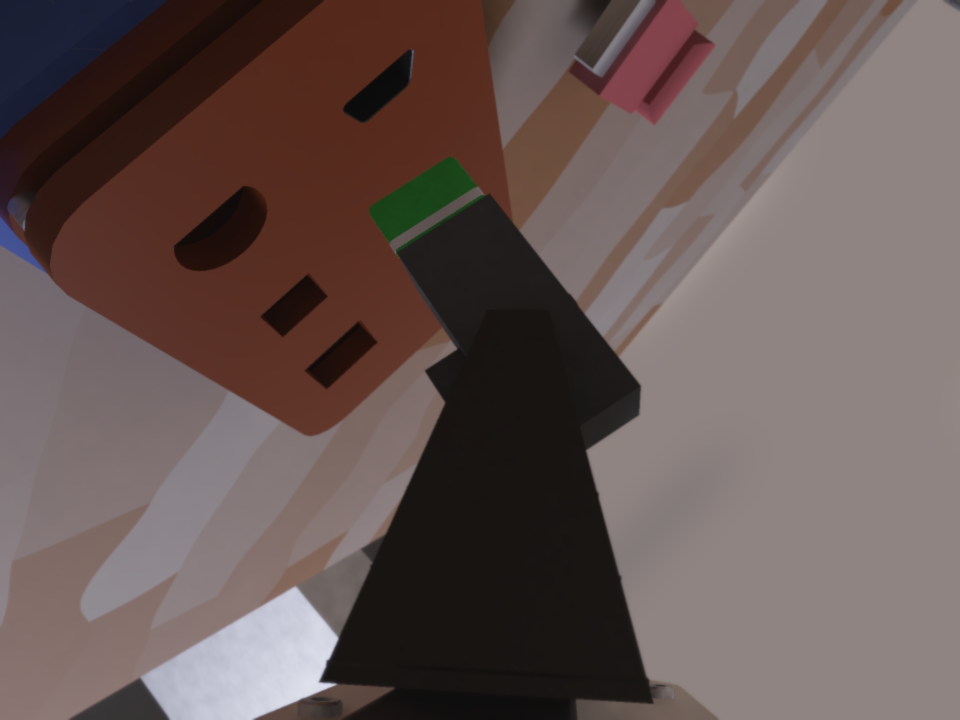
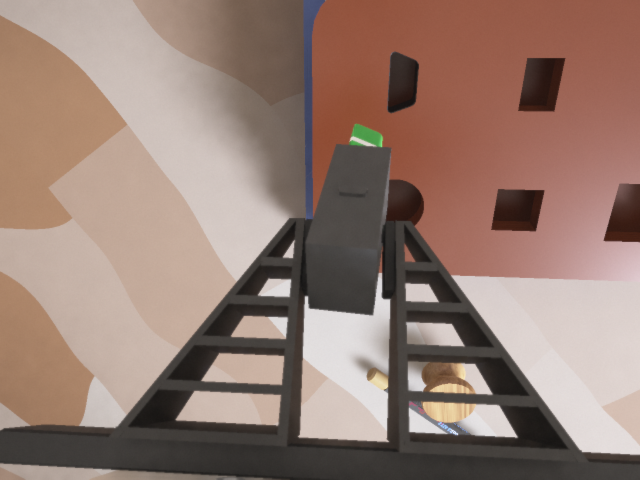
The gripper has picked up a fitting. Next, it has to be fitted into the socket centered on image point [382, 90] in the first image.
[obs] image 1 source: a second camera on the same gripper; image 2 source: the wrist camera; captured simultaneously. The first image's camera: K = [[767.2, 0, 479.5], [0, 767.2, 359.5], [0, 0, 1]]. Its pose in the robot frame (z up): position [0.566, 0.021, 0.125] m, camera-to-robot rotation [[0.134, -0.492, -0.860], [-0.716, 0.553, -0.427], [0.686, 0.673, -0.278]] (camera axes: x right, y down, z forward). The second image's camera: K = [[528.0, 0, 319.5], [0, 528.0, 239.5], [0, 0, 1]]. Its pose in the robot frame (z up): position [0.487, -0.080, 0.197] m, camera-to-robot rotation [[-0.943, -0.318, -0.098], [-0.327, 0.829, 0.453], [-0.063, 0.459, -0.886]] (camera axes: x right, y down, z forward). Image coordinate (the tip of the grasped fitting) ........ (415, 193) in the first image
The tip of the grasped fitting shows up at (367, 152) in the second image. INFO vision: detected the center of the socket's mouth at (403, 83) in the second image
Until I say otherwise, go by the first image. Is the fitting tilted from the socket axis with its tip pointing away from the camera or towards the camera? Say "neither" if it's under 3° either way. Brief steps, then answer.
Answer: If it were straight, the fitting would be seen about 62° from end-on
It's seen about 54° from end-on
Its back end leans 62 - 54 = 8° towards the camera, so its tip points away from the camera
Final answer: Away

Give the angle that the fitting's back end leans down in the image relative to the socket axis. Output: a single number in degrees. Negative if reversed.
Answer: +9

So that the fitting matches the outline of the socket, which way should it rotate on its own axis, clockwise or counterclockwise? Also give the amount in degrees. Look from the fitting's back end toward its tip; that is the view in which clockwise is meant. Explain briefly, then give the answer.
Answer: Across its tip, its midline runs from (375, 218) to (454, 168)
Matched to the socket, that would run from (375, 218) to (454, 168)
So it's rolled about 0°
Final answer: 0°

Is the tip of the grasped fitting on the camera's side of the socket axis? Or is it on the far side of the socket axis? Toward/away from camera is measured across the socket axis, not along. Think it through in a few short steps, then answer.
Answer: Tip at (415, 193), socket at (382, 90)
Gap along the axis ≈ 26.3 mm
Pushed straight in, it lands at (315, 101)
Its miss has a component of 45.6 px towards the camera
Scale that way ≈ 3.41 px/mm
Offset = 45.6 / 3.41 = 13.4 mm
Final answer: Camera's side
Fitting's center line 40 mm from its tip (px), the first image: (550, 379)
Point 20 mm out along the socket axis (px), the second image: (408, 98)
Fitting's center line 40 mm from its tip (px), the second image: (347, 248)
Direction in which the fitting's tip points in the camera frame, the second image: [0.17, -0.61, 0.77]
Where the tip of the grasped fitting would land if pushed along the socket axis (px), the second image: (366, 125)
